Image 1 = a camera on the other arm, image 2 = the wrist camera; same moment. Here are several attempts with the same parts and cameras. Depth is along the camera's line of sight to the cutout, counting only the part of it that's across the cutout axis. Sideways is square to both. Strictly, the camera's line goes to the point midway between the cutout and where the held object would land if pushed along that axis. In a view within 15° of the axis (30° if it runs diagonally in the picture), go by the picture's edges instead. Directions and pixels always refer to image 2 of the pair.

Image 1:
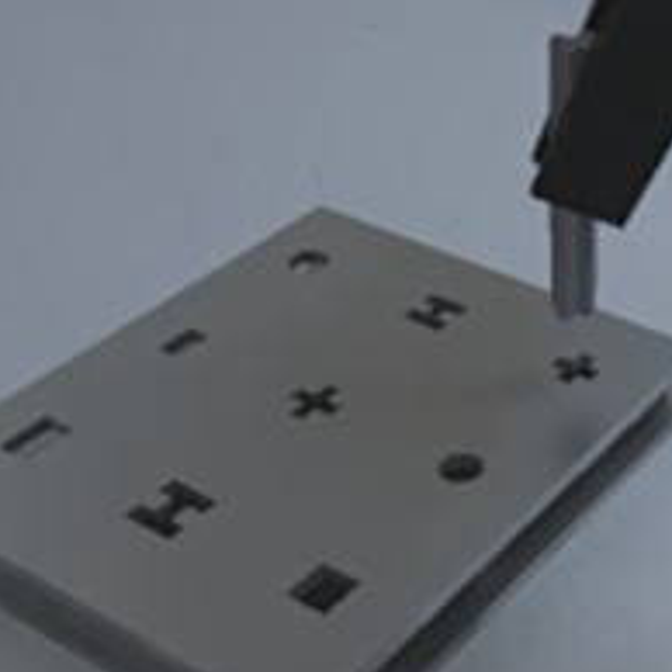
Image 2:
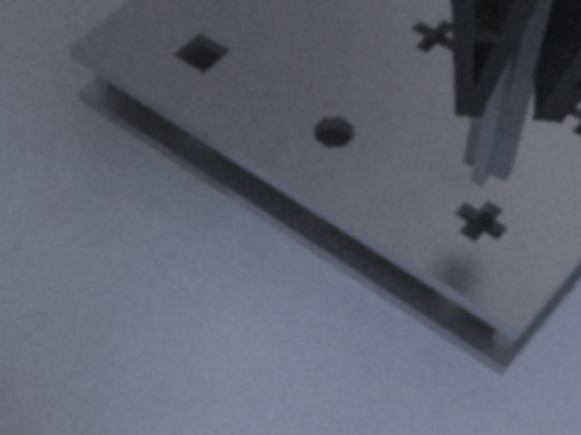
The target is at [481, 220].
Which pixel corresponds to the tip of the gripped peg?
[486, 167]
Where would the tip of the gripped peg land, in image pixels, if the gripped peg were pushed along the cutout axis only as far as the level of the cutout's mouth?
[473, 220]

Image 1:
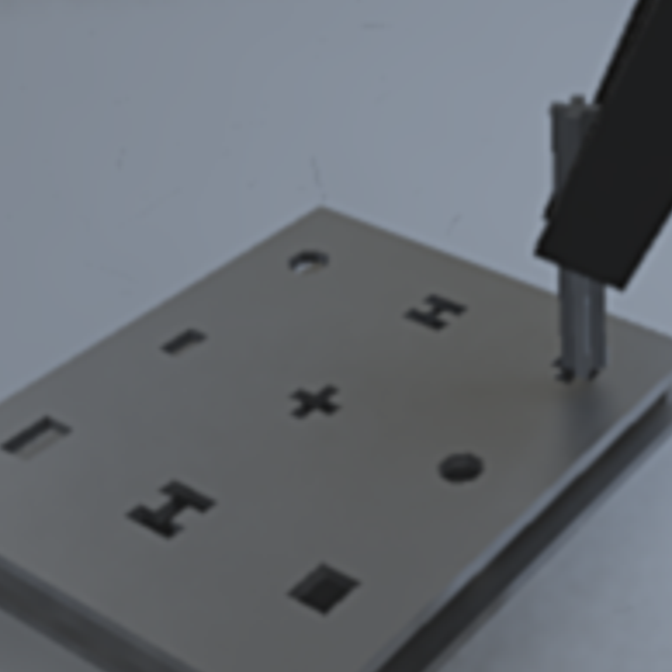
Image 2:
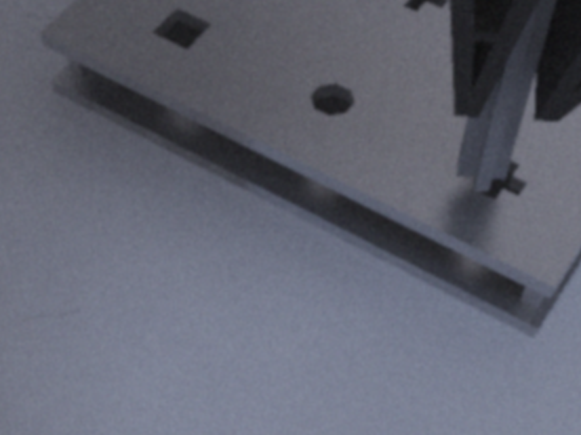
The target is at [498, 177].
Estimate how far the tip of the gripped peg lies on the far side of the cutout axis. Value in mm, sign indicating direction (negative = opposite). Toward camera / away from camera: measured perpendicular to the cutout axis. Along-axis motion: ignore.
-2.9
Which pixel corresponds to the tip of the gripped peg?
[480, 172]
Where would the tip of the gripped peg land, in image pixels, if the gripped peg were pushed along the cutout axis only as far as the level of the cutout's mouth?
[477, 186]

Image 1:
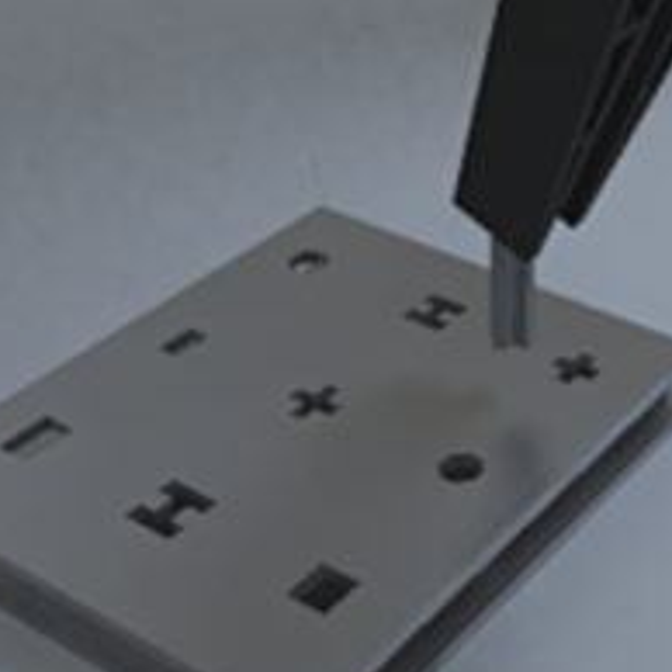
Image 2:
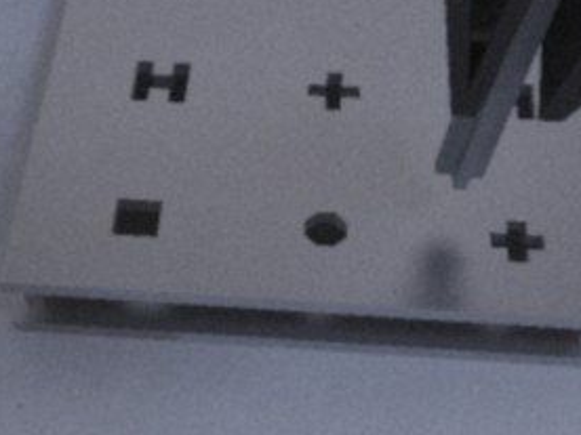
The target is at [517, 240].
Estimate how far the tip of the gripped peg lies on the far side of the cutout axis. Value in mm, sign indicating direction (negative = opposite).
1.8
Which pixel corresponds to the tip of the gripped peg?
[458, 171]
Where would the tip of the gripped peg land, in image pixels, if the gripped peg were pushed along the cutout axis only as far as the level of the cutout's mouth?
[448, 214]

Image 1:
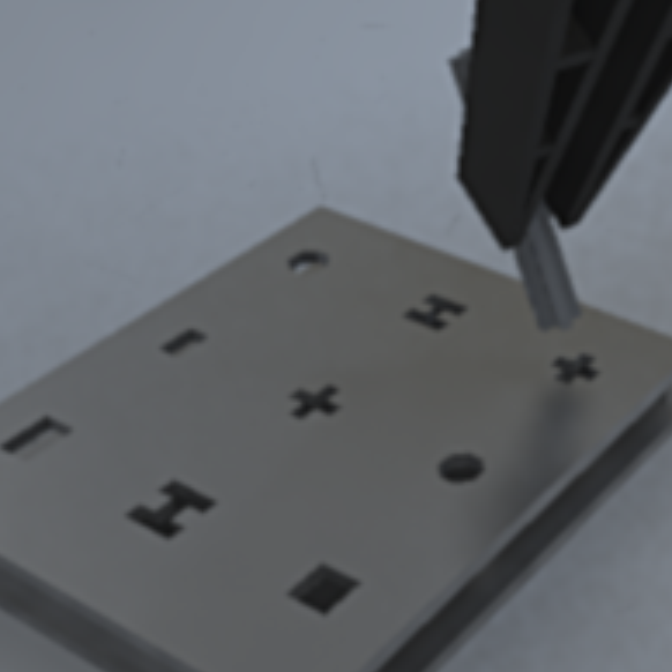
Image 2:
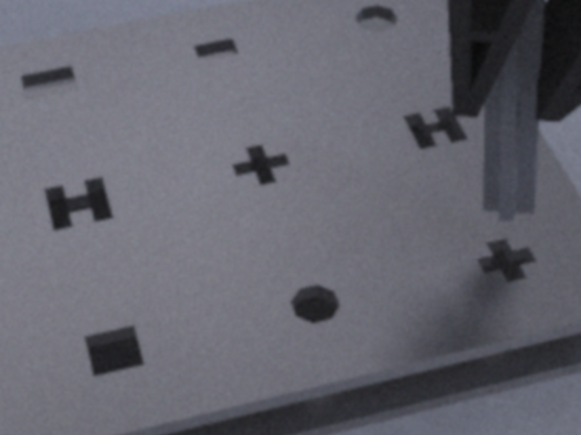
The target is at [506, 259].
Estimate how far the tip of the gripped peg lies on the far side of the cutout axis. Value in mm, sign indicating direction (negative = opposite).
2.7
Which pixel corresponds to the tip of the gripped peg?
[509, 208]
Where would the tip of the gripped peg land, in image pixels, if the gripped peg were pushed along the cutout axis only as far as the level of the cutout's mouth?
[500, 245]

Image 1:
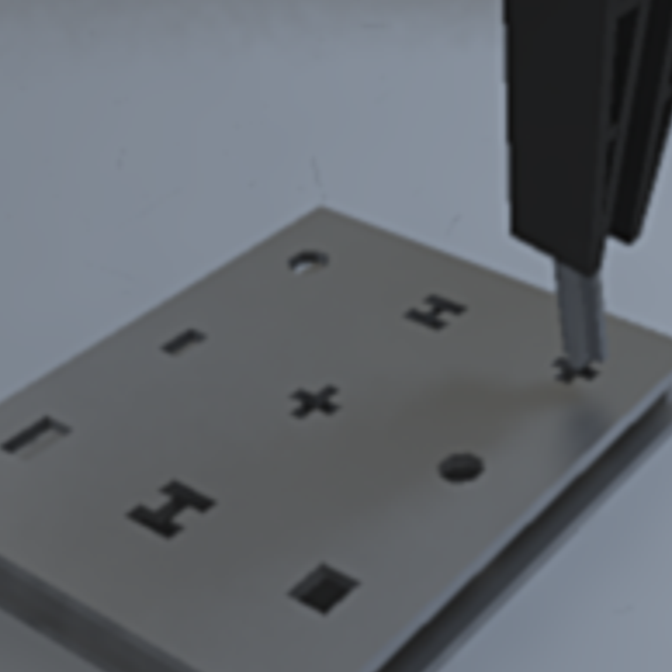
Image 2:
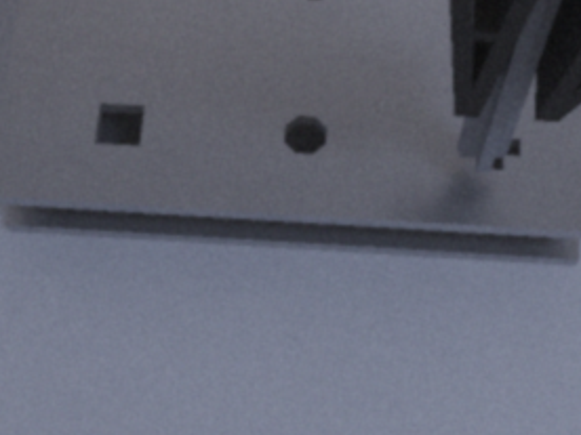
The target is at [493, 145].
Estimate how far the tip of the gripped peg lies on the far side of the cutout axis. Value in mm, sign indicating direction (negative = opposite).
-5.6
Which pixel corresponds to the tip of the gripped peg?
[481, 151]
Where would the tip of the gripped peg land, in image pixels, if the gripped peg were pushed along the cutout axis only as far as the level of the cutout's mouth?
[474, 170]

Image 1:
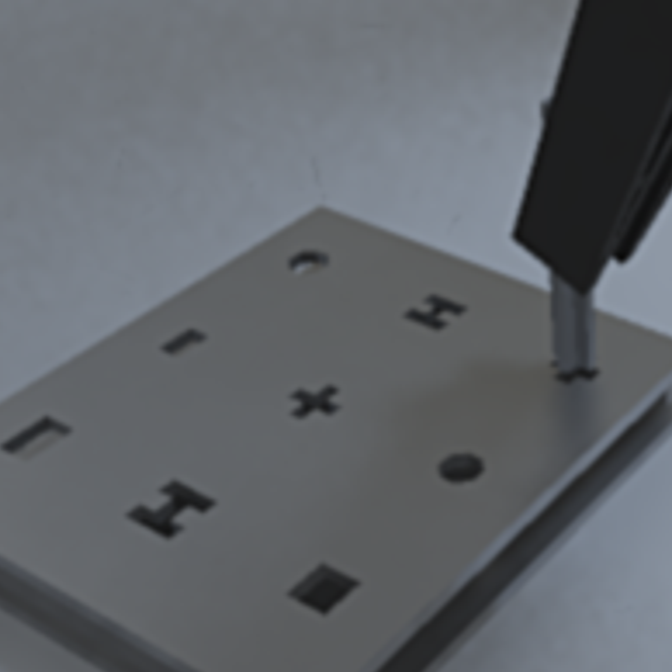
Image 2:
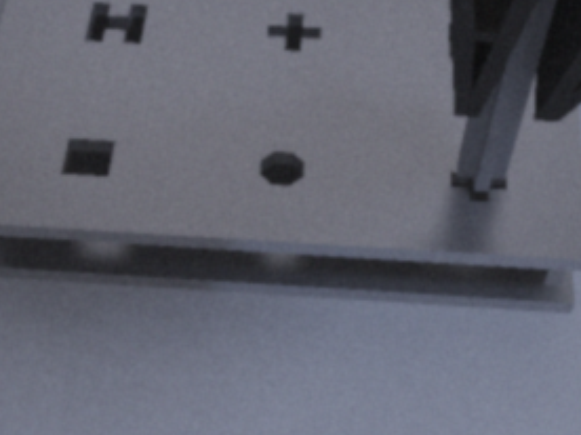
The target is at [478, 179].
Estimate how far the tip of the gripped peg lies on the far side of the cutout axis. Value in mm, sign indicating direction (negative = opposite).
0.0
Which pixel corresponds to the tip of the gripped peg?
[480, 172]
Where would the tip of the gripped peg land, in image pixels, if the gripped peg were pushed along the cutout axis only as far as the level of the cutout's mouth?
[478, 179]
